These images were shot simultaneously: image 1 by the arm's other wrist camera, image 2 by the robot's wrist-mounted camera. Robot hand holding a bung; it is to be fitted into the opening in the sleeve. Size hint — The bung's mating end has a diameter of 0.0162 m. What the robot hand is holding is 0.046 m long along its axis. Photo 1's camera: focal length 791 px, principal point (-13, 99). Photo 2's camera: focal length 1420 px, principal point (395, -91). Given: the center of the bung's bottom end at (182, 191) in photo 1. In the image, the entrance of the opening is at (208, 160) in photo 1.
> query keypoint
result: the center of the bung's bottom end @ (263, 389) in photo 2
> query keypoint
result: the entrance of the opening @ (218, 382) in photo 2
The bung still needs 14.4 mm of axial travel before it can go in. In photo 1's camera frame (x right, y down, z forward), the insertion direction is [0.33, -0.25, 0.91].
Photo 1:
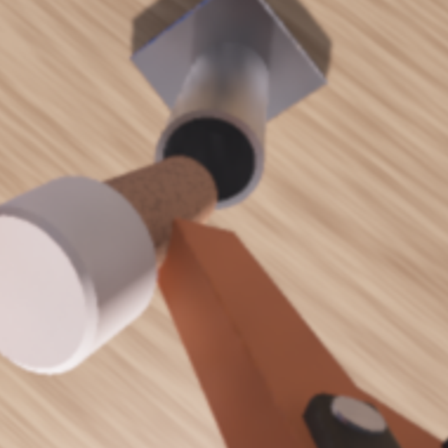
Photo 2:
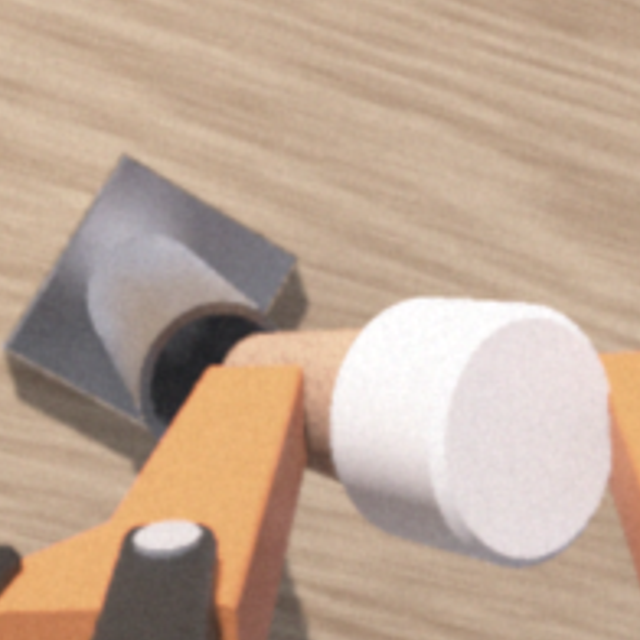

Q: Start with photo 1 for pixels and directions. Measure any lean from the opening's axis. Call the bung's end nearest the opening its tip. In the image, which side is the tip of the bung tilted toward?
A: Right
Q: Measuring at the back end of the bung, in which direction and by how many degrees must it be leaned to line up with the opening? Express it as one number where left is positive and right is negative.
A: -20°
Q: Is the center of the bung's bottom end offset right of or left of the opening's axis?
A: Left
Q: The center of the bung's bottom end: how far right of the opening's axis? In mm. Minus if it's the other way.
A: -2.8
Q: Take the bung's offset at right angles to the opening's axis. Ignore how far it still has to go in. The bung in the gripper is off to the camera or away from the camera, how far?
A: Away from the camera, 1.7 mm.
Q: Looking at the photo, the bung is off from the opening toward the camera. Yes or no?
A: No
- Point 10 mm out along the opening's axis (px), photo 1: (203, 178)
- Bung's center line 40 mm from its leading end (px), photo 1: (47, 275)
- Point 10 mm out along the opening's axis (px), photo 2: (233, 401)
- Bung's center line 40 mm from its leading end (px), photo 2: (487, 427)
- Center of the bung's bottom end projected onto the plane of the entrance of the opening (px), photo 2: (239, 363)
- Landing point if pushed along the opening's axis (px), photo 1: (190, 164)
